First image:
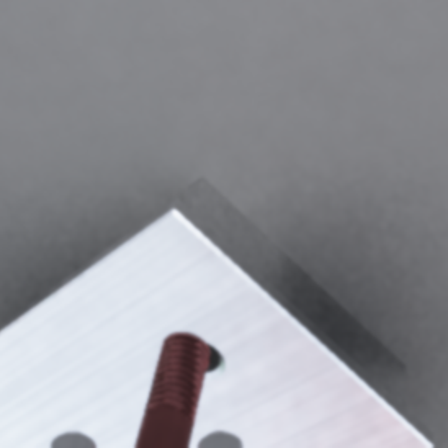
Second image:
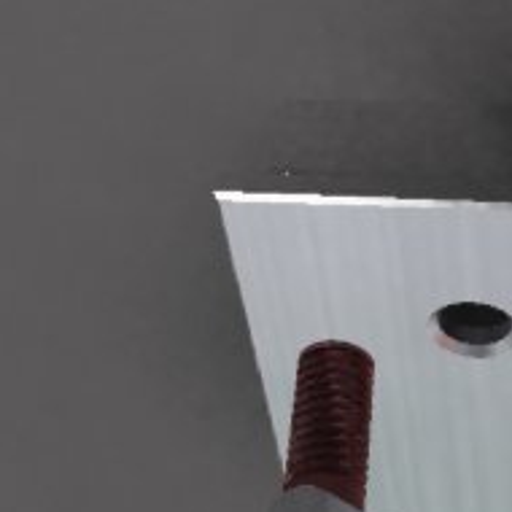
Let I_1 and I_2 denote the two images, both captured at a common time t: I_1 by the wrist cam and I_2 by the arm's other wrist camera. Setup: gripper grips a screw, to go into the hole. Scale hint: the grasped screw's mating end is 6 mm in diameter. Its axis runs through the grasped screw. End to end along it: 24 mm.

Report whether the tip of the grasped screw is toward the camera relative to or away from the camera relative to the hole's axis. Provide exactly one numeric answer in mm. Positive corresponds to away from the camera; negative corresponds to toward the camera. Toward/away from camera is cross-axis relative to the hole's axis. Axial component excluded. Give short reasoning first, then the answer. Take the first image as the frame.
The first image: tip at [186, 347], hole at [197, 360]
The second image: tip at [336, 360], hole at [473, 330]
Let g be the gap along the axis, d the offset away from the first image's camera, and s the offset to the right in the first image
s ≈ -1.8 mm
In the first image it looks -1.1 mm out along the axis: 0.75 g + 0.66 d + 0.01 s = -1.1
In the second image it looks -10.1 mm across the axis (right is positive): 0.61 d + 0.79 s = -10.1
Solving: g = 11.1 mm, d = -14.2 mm
So: -14.2
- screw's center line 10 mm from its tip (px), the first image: [169, 417]
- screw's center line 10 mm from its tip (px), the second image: [325, 484]
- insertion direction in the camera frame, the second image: [0.15, -0.64, 0.75]
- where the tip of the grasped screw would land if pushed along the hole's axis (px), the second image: [354, 244]
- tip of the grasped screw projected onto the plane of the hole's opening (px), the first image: [204, 284]
